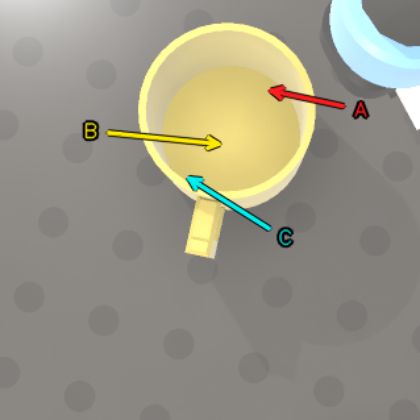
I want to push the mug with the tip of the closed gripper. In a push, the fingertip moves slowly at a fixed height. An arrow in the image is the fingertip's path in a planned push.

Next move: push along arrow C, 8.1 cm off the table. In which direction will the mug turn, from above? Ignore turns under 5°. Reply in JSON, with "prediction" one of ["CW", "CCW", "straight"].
{"prediction": "CW"}
